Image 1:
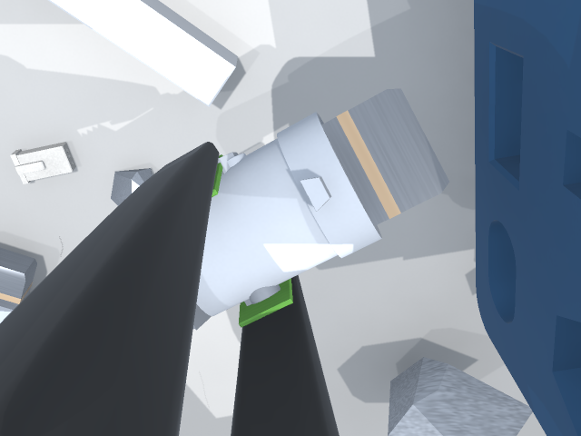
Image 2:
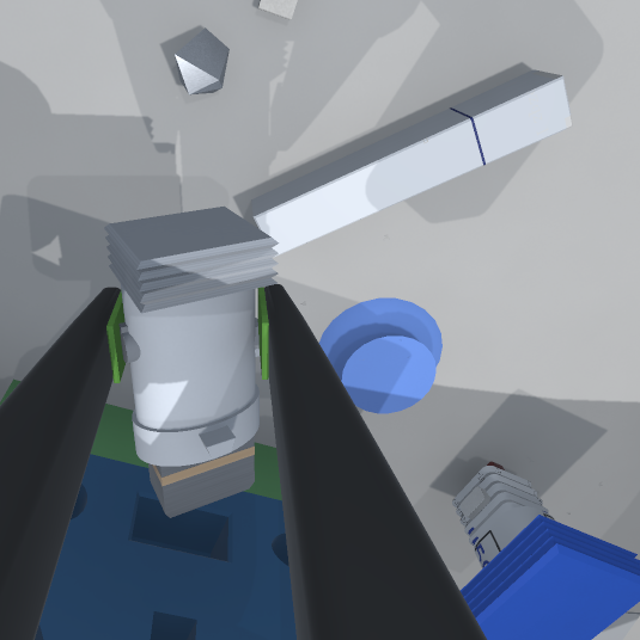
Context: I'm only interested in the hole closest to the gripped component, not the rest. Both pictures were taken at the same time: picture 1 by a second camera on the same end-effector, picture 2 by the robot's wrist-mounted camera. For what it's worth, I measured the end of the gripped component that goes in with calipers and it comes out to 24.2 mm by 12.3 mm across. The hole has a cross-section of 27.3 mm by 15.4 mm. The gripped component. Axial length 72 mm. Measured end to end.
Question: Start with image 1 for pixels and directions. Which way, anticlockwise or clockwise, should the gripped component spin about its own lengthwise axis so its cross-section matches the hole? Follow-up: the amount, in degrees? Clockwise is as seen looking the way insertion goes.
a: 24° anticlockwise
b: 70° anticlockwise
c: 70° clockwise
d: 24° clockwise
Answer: d

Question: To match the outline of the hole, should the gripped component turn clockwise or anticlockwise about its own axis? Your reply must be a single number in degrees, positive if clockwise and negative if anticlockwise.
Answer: 24

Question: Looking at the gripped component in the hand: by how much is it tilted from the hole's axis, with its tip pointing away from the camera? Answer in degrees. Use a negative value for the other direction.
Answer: -8

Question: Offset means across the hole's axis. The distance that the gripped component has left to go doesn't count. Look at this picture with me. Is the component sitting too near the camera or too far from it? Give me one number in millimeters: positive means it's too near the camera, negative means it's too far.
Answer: +3.5 mm

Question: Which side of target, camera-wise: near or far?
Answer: Near.

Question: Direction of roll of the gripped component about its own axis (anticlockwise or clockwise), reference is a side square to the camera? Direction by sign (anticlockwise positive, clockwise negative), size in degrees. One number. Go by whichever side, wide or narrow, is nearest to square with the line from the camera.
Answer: 0

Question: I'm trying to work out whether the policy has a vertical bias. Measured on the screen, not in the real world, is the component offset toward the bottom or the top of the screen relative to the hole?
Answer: Bottom

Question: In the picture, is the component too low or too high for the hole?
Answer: It's too low in the picture.

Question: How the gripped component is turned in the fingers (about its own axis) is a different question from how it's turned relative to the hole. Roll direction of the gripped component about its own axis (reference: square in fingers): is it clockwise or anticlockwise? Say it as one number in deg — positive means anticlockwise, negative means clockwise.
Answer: 24

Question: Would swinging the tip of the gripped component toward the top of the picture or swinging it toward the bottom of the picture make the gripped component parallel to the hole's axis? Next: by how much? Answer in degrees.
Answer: 19° down

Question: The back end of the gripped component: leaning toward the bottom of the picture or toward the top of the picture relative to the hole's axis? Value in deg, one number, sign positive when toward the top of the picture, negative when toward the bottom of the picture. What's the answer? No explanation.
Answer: -19

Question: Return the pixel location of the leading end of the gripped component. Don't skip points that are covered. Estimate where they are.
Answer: [423, 136]

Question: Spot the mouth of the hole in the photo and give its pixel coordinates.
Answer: [504, 115]

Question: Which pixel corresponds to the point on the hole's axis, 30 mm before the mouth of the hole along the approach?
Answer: [369, 138]

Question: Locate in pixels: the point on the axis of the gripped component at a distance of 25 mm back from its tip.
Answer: [321, 189]

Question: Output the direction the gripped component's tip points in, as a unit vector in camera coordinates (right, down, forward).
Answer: [0.87, -0.45, -0.20]

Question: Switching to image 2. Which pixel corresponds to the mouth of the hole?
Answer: [183, 525]

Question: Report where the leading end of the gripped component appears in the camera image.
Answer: [202, 488]

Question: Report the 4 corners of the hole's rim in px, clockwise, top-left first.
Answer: [140, 493], [229, 514], [229, 559], [132, 537]

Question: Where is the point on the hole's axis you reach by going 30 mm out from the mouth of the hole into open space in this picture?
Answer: [217, 448]

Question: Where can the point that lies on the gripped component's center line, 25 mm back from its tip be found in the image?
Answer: [198, 411]

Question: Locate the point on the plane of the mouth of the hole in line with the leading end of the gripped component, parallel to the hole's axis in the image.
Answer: [181, 536]

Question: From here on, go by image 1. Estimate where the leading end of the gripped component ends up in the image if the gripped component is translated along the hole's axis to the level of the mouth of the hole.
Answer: [511, 121]
